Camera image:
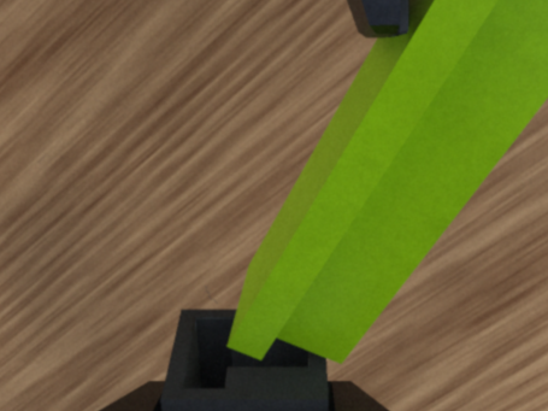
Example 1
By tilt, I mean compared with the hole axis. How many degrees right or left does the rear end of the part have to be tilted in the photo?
23° left.

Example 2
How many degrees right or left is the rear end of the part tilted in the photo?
23° right.

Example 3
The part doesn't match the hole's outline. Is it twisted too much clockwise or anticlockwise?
clockwise

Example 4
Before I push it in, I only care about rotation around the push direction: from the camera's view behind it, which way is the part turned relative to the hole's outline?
Clockwise

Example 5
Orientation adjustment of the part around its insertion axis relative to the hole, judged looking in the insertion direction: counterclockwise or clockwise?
counterclockwise

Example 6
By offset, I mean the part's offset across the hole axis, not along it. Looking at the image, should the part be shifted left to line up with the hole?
Yes

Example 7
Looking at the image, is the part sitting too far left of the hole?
No

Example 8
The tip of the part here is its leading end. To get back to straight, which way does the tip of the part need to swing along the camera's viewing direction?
Toward the camera
